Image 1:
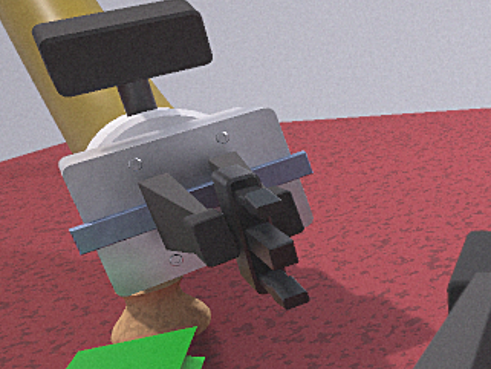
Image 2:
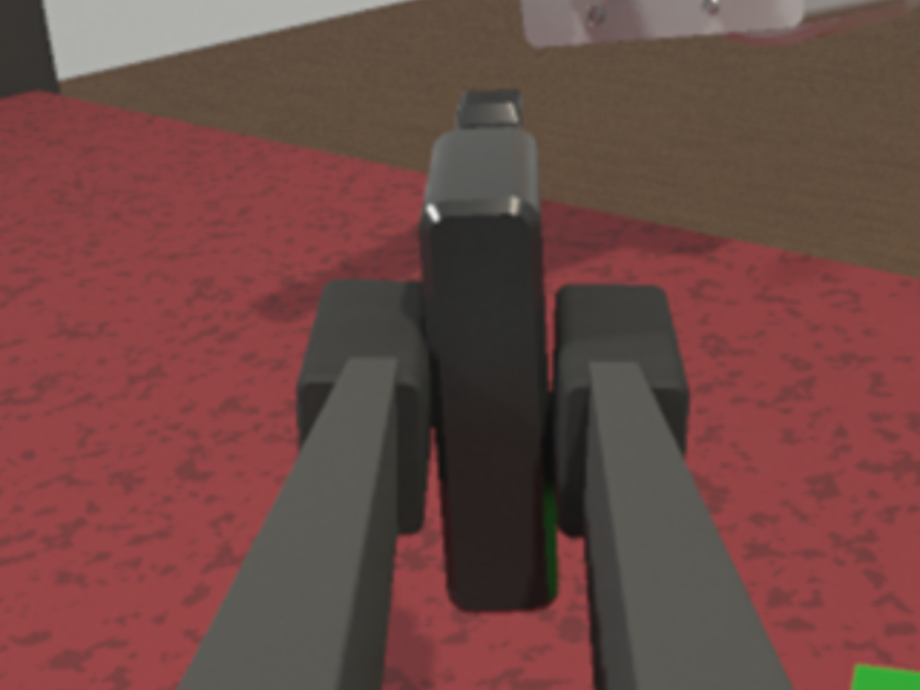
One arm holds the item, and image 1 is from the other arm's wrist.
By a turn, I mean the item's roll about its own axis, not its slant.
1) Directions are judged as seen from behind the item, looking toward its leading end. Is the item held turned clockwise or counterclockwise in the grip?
counterclockwise
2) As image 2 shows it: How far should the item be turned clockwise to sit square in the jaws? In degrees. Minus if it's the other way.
4
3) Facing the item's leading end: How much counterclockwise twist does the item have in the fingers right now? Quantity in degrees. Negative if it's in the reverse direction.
-4
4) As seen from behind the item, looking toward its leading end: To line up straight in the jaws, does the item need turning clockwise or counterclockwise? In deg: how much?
4° clockwise
